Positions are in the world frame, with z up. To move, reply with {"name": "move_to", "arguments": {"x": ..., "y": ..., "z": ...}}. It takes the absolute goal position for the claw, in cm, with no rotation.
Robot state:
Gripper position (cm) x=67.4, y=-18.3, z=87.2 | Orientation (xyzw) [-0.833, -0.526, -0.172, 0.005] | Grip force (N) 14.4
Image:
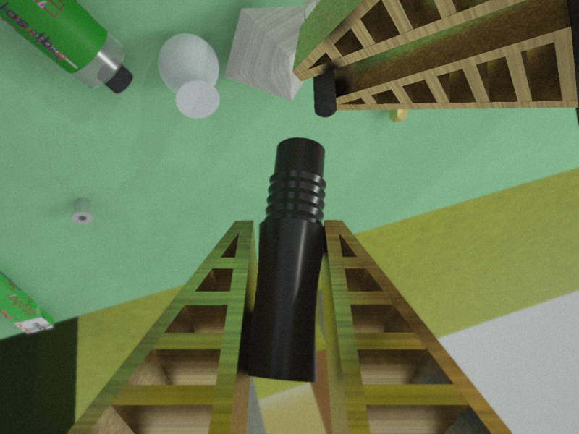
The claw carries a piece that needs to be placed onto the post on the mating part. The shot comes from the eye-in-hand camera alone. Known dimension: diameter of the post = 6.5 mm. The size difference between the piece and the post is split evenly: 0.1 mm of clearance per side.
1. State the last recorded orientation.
[-0.833, -0.526, -0.172, 0.005]
